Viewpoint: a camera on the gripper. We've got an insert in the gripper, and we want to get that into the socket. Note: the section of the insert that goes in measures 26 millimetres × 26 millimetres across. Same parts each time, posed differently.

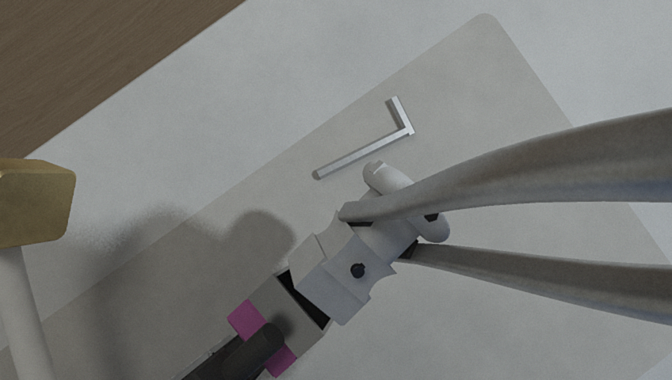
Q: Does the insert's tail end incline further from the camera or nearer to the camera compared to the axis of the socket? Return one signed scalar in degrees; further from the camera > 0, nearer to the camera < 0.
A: 6
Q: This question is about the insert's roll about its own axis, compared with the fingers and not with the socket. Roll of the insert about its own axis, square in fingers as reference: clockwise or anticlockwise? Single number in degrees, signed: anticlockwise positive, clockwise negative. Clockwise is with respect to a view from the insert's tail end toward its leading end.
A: -1
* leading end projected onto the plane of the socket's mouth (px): [304, 298]

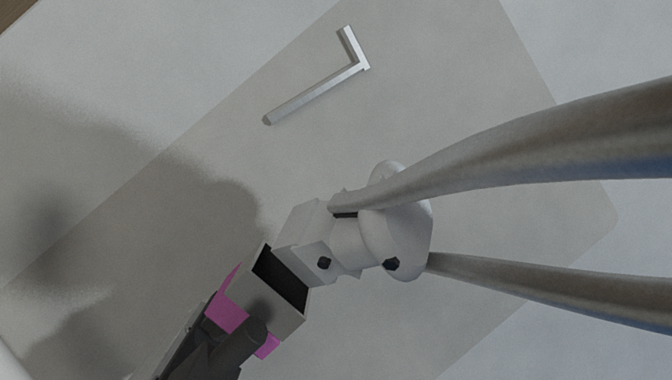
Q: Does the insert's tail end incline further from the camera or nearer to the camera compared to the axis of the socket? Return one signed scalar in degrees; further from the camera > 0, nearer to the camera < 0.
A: -25
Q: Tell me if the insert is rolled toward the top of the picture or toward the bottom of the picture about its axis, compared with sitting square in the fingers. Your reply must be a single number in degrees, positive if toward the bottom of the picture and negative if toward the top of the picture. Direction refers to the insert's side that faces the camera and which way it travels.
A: -3
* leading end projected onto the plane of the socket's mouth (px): [286, 260]

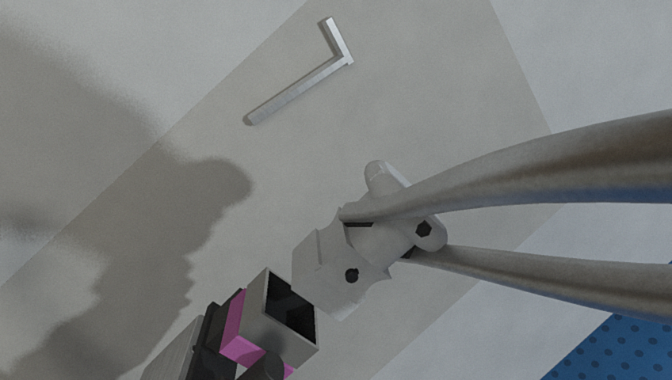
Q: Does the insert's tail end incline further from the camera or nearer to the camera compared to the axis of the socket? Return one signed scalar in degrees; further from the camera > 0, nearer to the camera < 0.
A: 0
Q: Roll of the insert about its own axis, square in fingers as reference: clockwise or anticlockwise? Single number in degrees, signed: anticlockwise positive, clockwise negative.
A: 0
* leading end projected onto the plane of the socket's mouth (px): [291, 306]

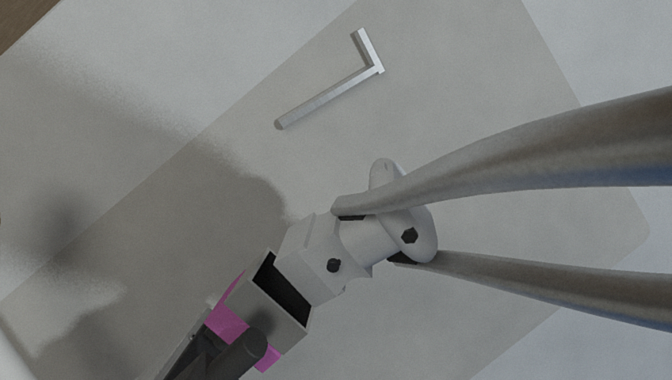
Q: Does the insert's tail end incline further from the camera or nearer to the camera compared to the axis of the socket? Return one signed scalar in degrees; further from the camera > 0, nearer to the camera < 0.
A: -5
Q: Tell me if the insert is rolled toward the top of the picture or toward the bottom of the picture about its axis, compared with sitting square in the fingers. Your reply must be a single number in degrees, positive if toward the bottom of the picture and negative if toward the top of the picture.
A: -7
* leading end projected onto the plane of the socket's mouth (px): [291, 274]

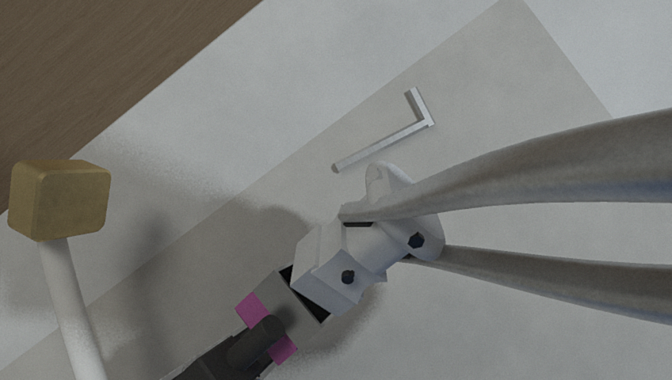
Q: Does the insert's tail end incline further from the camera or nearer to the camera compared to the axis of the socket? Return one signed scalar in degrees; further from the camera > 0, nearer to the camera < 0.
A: -9
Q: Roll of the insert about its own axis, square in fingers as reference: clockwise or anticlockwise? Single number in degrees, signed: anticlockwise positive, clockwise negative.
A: 0
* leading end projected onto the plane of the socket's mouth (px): [307, 286]

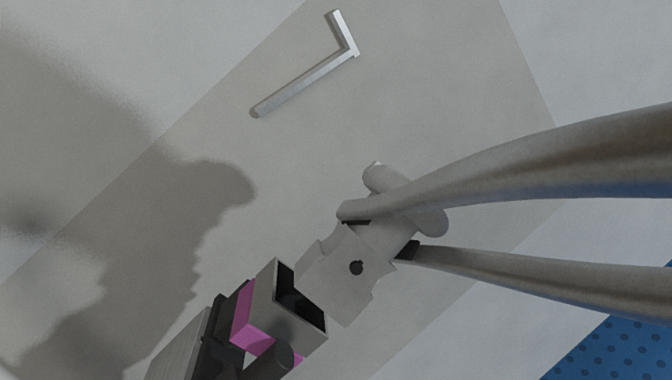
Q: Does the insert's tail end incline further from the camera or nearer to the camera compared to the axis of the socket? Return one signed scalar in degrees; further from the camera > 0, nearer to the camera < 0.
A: 13
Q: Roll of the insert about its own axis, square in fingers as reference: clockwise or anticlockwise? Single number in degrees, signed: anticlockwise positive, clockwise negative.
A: -12
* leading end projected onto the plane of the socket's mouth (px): [300, 310]

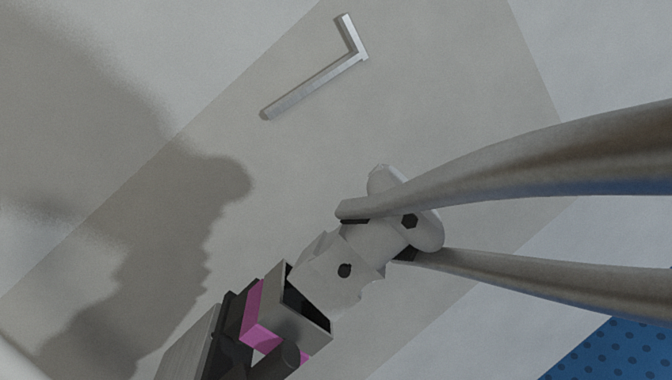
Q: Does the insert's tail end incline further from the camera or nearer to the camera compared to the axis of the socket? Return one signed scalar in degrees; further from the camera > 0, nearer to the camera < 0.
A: 0
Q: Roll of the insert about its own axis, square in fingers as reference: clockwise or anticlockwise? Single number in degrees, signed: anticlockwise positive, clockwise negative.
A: -17
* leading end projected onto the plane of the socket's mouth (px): [299, 299]

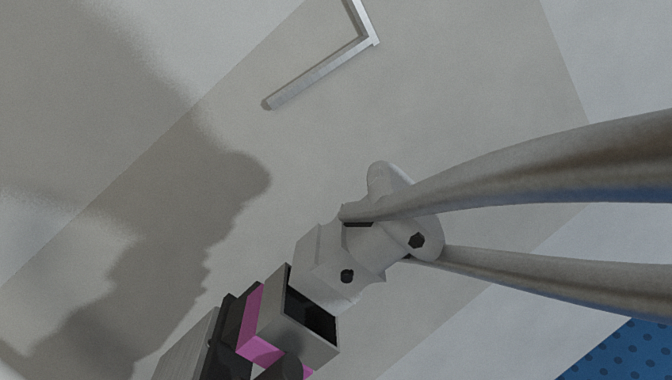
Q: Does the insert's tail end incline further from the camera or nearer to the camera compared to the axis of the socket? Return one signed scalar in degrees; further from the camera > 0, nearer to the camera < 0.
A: -5
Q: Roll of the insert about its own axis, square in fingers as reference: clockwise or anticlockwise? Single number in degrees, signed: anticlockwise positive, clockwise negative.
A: -1
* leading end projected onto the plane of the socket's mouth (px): [310, 282]
